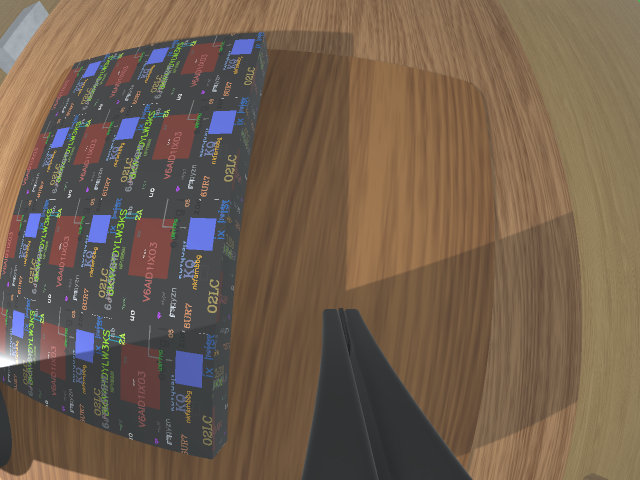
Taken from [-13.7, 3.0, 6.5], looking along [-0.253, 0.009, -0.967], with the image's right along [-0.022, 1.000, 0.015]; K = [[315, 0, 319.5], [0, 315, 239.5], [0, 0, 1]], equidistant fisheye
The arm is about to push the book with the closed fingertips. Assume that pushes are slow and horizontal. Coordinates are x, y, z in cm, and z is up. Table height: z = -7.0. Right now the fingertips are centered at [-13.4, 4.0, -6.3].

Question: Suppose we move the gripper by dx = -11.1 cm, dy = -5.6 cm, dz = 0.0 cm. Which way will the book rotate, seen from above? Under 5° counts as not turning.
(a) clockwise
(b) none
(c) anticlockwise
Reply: c
